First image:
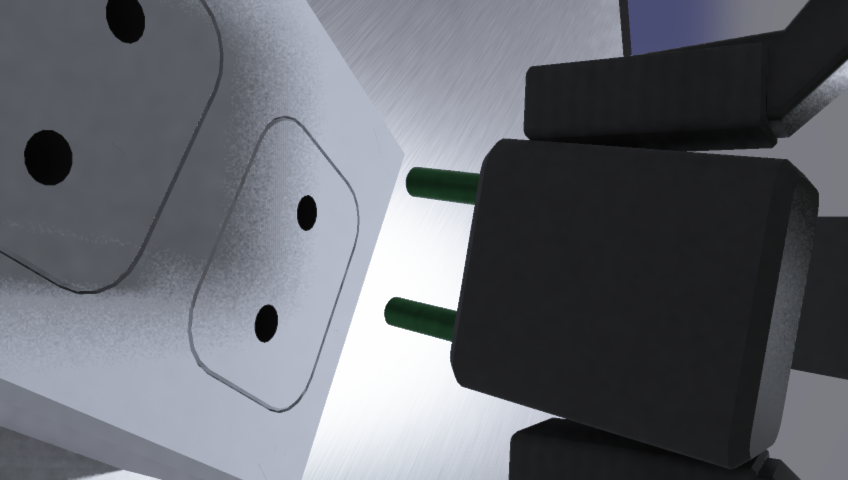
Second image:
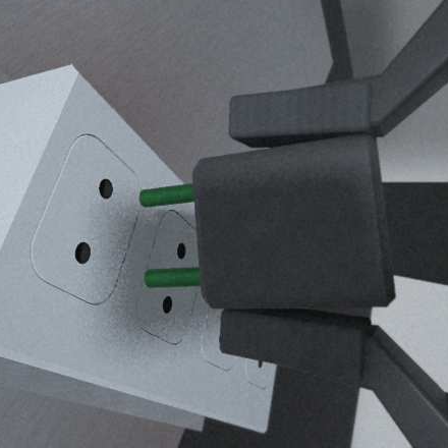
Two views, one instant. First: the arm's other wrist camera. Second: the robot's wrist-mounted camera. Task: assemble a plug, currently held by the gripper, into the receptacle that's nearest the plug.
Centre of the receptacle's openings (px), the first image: (287, 266)
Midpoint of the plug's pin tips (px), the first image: (401, 246)
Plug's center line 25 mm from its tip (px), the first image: (557, 275)
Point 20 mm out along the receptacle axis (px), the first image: (404, 276)
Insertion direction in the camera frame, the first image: [-0.90, -0.06, 0.43]
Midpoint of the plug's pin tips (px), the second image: (144, 238)
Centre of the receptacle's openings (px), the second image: (94, 219)
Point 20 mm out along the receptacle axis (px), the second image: (155, 220)
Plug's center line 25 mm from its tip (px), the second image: (247, 229)
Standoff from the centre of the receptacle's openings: 18.2 mm
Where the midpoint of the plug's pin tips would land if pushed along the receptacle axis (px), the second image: (89, 236)
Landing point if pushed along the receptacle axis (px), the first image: (297, 238)

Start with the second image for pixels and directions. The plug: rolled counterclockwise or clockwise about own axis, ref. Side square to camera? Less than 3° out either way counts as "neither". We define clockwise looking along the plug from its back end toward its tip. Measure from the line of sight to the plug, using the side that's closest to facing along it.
neither

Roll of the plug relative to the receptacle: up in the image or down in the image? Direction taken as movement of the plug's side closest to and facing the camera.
Down

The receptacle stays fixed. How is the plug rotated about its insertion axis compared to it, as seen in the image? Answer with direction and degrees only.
counterclockwise 25 degrees

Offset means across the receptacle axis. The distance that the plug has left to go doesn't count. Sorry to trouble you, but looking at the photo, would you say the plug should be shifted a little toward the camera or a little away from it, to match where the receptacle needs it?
away

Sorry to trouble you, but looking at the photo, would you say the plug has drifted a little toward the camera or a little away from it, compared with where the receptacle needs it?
toward

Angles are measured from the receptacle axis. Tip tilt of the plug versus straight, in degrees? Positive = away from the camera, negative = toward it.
-10°

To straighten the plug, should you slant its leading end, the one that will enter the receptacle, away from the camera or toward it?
away

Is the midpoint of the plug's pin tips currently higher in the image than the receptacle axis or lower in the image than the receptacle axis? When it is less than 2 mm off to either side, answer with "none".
Lower

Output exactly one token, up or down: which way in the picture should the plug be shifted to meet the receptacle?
up
